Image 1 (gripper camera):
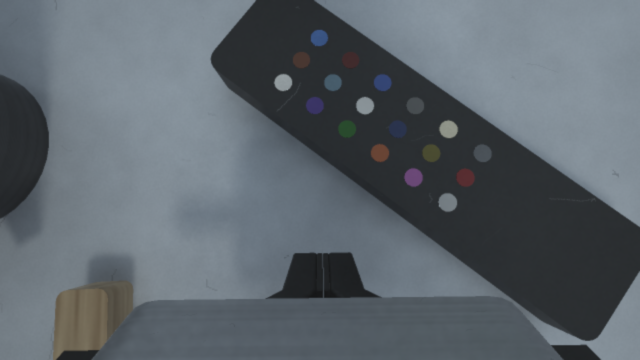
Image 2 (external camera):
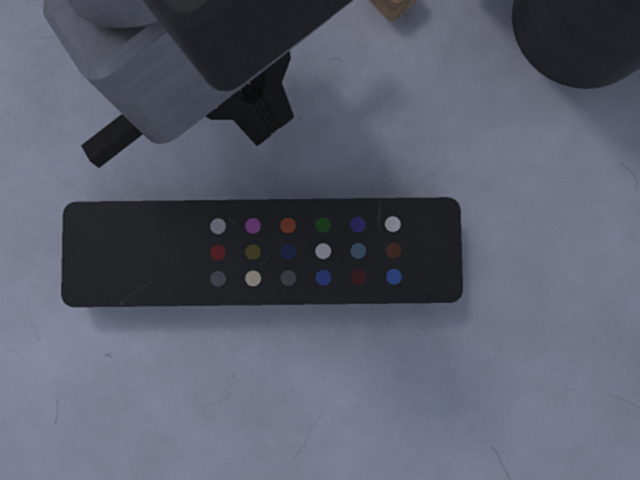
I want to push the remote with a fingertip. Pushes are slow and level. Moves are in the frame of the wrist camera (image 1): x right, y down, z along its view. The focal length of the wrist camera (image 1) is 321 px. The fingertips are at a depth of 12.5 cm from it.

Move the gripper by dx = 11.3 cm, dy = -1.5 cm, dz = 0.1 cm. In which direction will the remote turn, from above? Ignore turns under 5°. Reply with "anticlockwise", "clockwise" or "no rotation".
anticlockwise

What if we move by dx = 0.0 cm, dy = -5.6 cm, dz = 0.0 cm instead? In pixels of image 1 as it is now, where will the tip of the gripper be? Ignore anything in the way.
[322, 123]

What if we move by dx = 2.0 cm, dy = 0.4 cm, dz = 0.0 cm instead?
[375, 275]

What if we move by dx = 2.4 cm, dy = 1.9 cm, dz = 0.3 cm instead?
[382, 311]
